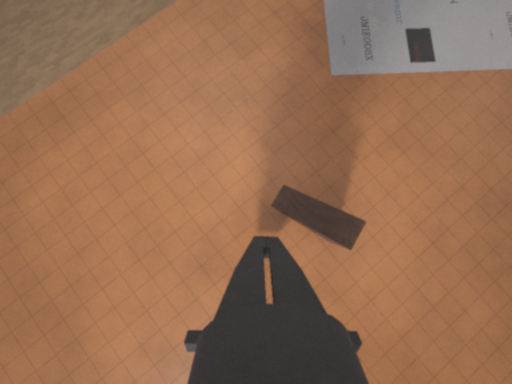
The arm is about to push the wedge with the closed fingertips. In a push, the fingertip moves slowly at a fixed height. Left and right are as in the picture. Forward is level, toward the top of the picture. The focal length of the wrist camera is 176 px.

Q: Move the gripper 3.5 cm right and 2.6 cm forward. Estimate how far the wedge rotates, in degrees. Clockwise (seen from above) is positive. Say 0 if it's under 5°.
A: 25

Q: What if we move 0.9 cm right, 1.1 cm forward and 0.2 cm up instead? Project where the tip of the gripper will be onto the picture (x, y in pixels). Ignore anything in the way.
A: (275, 228)

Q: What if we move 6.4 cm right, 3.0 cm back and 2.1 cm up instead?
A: (351, 285)
